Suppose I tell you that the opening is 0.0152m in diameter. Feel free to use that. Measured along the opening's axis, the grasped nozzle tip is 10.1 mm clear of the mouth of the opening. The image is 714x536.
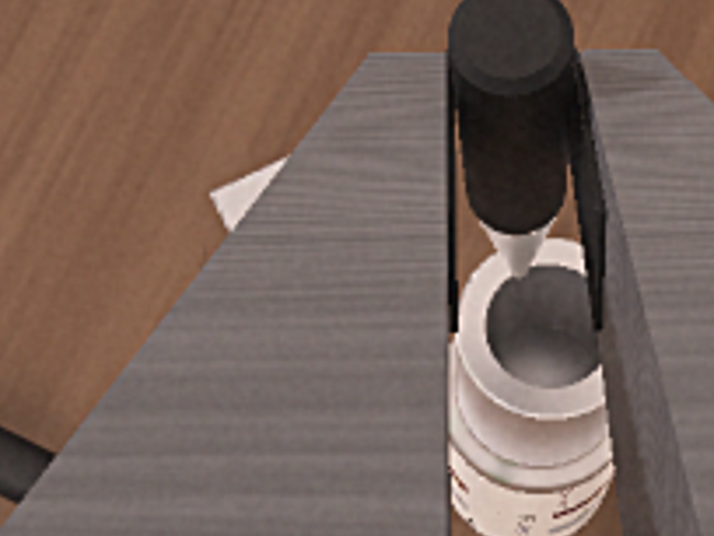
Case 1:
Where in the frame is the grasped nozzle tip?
(519, 269)
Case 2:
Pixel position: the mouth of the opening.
(549, 325)
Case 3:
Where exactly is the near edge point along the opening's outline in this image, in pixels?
(541, 388)
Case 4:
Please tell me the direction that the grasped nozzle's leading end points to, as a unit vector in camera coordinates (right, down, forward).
[0.06, 0.32, 0.94]
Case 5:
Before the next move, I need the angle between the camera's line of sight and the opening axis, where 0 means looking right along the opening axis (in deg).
16°
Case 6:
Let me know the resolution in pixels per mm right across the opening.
8.5
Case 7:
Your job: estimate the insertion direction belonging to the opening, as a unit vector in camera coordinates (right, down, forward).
[0.01, 0.34, 0.94]
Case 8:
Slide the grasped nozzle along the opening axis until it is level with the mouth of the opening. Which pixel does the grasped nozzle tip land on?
(516, 295)
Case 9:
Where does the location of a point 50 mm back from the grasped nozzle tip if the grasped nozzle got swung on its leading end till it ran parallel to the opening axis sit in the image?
(536, 95)
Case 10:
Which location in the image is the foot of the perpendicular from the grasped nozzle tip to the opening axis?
(553, 301)
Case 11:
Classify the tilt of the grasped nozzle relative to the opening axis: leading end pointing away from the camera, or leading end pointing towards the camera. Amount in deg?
Away, 1°
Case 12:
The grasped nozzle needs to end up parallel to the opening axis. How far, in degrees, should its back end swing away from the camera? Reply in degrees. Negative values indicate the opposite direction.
+1
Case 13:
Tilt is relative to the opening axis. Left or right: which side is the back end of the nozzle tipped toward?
Left
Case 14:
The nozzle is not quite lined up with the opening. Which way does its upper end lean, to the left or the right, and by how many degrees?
To the left, 2°
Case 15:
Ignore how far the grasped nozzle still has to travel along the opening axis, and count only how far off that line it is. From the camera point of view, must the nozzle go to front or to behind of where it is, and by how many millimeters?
To front, 3 mm
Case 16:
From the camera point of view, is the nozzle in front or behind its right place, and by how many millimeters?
Behind, 3 mm
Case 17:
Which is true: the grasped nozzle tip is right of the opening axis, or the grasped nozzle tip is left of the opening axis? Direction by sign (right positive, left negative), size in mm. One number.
-4
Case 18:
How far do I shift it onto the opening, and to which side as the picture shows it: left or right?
4 mm to the right
